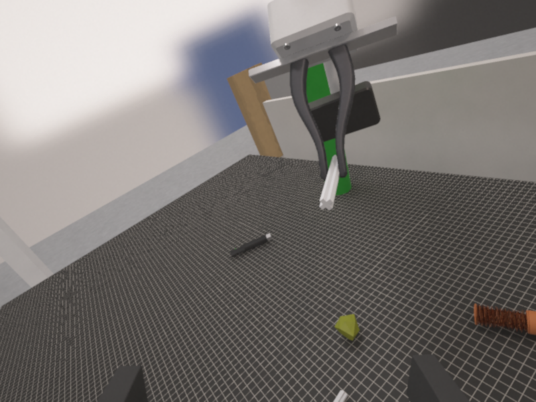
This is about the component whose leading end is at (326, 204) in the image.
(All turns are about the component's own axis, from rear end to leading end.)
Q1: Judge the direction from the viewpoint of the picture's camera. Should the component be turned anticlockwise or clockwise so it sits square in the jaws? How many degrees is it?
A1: Clockwise, 29°
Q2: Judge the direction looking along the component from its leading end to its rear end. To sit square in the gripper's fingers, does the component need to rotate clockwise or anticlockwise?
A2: Clockwise
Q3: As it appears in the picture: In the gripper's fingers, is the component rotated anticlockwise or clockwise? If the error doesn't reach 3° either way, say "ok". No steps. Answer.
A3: Anticlockwise
